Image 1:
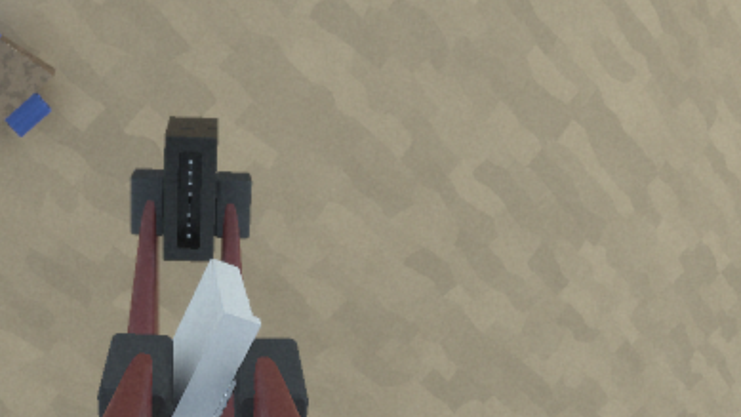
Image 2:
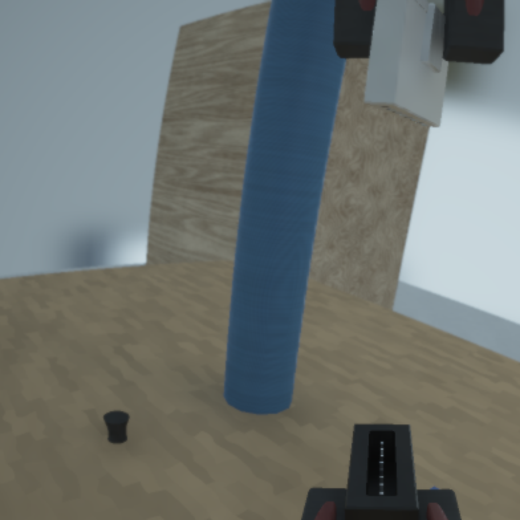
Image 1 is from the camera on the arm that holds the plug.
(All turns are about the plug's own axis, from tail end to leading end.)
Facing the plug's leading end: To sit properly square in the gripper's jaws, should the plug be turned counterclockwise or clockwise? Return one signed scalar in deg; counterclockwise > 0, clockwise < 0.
-22

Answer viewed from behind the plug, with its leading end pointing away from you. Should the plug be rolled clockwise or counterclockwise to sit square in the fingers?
Counterclockwise

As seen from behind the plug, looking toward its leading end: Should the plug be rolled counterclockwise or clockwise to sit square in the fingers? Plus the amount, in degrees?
Counterclockwise, 22°
